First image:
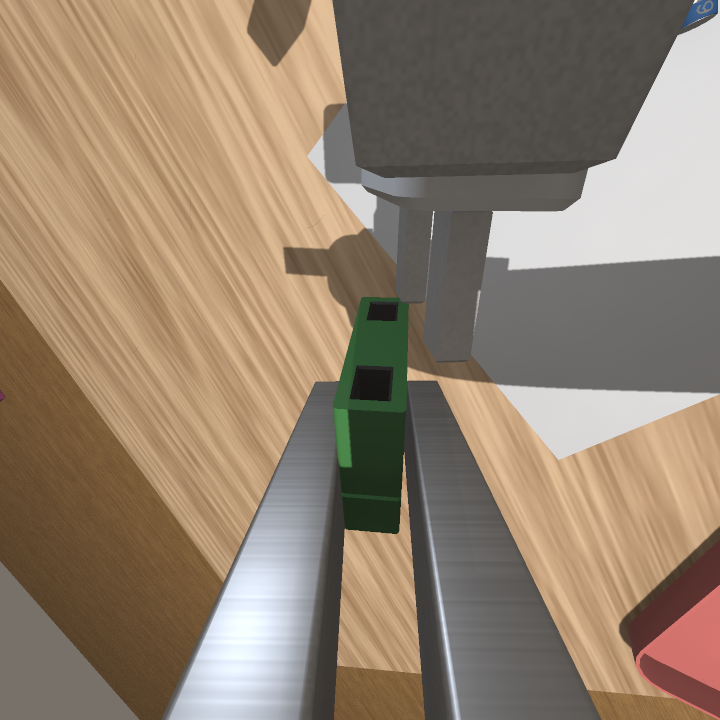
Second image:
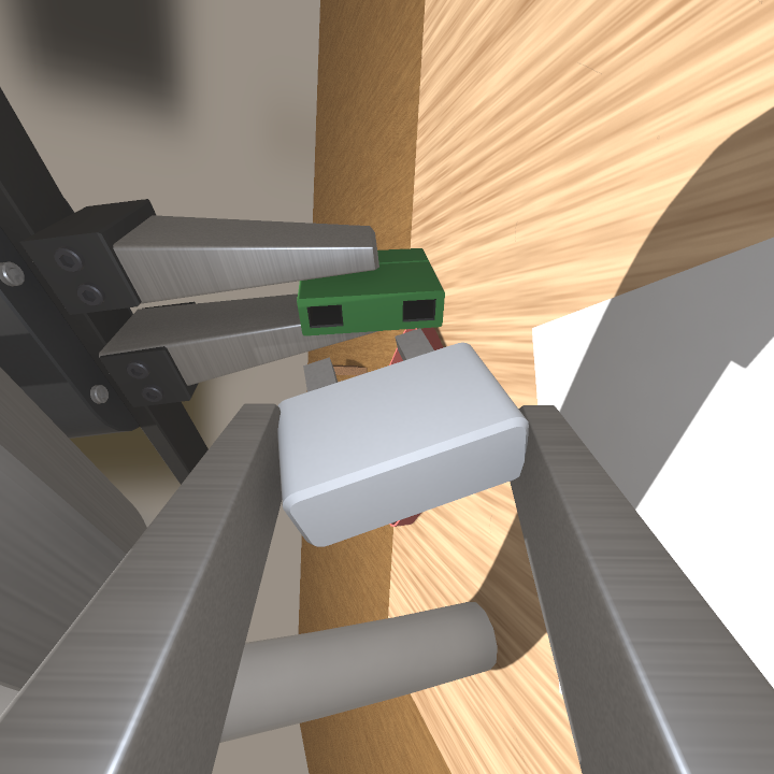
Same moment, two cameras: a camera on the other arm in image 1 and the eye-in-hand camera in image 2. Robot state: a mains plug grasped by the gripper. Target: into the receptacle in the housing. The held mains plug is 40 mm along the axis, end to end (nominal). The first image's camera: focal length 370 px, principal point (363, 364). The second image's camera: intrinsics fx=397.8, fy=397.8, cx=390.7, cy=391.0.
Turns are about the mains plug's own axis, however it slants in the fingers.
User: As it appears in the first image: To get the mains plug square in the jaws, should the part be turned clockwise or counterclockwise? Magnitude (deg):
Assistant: 11 degrees clockwise

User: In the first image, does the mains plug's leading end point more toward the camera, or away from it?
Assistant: away

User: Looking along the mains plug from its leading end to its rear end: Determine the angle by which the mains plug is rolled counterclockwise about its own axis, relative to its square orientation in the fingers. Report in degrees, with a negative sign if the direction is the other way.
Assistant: -11

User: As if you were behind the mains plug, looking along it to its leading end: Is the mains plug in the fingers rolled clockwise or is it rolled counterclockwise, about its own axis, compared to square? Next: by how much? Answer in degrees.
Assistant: 11 degrees counterclockwise
